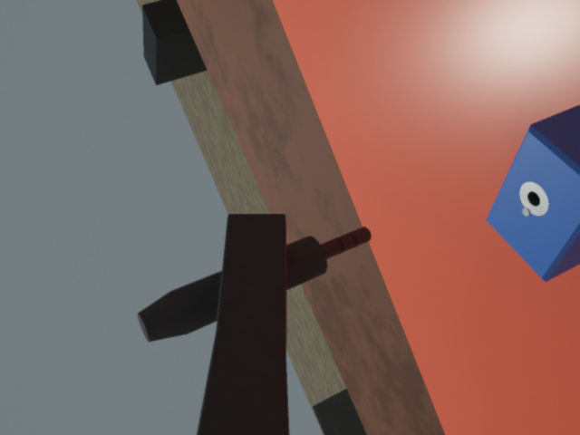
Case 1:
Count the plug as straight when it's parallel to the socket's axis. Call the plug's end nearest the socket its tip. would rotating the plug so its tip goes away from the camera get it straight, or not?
no

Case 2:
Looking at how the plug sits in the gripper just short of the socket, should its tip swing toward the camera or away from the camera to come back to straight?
Its tip should swing 7° toward the camera.

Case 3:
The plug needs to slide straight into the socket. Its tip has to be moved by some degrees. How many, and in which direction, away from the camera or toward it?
7 degrees, toward the camera.

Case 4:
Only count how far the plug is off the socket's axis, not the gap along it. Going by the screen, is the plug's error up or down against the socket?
The error is up on the screen.

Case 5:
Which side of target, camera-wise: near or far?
Far.
